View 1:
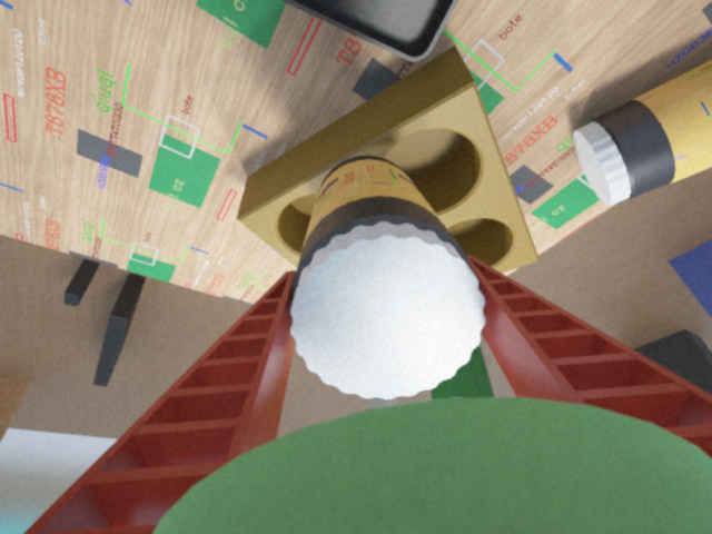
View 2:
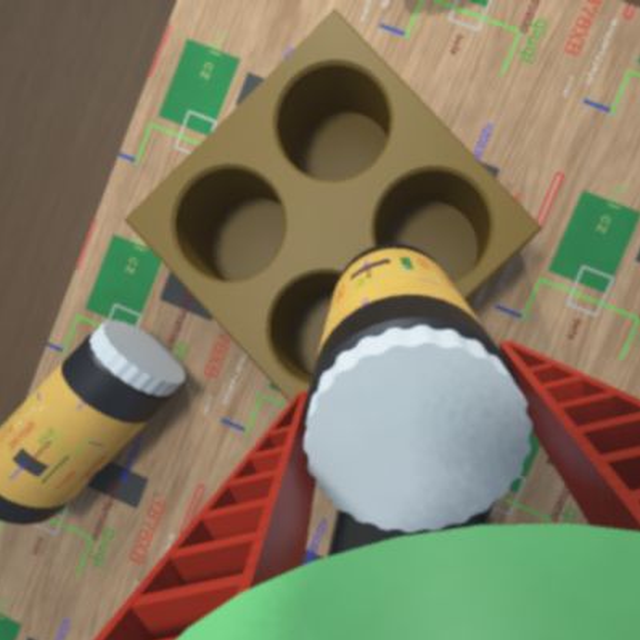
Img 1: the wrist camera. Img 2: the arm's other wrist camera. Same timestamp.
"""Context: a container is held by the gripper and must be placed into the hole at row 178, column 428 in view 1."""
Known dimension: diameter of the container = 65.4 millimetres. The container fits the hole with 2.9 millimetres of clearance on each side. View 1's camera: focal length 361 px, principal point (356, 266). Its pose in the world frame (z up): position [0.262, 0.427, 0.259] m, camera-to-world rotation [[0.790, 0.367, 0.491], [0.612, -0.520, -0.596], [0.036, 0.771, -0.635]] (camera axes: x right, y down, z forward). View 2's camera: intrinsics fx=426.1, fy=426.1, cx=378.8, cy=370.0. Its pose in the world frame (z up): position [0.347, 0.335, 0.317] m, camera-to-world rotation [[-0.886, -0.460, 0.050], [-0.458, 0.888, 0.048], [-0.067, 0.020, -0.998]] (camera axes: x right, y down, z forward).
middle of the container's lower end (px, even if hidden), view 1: (366, 205)
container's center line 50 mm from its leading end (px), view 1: (370, 231)
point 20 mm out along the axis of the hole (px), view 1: (433, 197)
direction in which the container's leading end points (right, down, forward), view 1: [-0.02, -0.43, 0.90]
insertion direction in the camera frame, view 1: [-0.04, -0.77, 0.64]
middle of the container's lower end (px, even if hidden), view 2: (392, 302)
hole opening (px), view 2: (324, 329)
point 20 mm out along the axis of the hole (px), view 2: (318, 326)
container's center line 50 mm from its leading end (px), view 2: (397, 333)
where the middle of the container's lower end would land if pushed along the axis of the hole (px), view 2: (393, 306)
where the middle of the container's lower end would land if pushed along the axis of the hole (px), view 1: (364, 186)

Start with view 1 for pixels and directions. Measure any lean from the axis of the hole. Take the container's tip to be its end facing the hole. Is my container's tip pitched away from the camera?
Yes.

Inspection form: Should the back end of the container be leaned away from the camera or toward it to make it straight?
The back end should be leaned 25° away from the camera.

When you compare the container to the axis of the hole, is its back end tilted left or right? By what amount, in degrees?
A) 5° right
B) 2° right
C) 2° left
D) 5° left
A

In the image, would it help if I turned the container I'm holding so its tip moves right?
Yes
